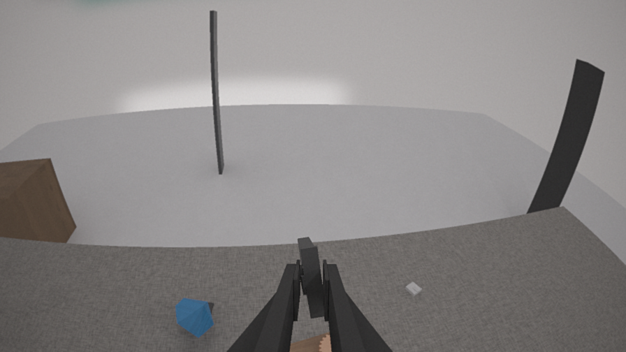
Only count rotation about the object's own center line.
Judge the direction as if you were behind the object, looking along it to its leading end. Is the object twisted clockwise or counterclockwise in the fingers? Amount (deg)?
8° counterclockwise
